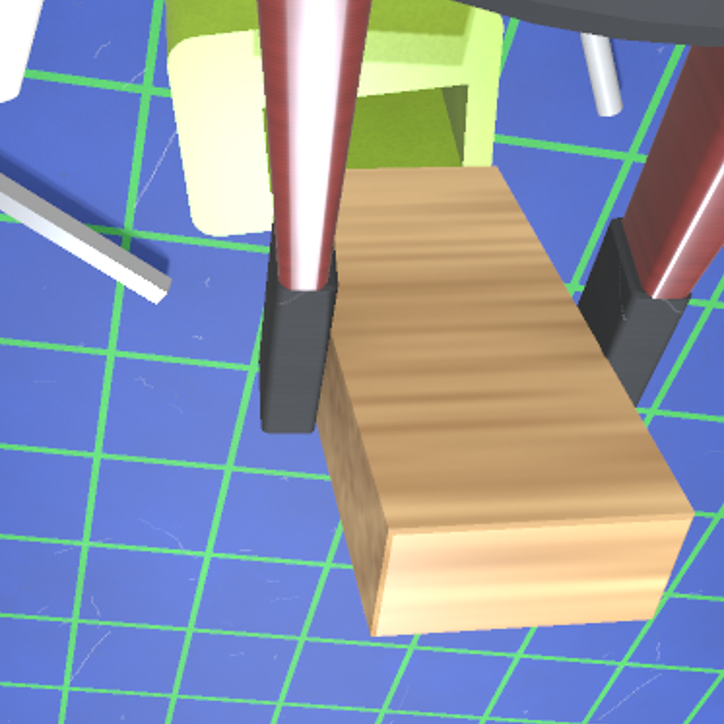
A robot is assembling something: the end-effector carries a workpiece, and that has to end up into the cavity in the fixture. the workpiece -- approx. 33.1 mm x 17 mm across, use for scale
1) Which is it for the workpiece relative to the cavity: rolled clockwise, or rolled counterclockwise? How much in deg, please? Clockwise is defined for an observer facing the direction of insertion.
9° clockwise

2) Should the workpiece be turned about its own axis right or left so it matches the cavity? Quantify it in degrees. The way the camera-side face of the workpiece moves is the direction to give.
9° left

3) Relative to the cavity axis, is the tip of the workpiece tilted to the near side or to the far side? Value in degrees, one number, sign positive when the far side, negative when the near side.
10

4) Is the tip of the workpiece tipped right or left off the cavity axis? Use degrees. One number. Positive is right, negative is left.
-6

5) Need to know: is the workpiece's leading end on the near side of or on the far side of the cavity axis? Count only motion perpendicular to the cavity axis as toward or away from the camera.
Near side

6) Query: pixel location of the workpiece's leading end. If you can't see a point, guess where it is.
(383, 215)

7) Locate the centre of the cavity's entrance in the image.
(365, 140)

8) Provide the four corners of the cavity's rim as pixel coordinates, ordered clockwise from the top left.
(262, 107), (468, 83), (462, 170), (270, 192)

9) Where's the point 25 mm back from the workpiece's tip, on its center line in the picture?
(419, 306)

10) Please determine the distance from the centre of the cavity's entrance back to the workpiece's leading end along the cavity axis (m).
0.0247

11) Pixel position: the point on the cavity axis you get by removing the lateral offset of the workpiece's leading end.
(384, 237)

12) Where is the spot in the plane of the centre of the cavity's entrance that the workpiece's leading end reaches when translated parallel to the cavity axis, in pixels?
(364, 118)
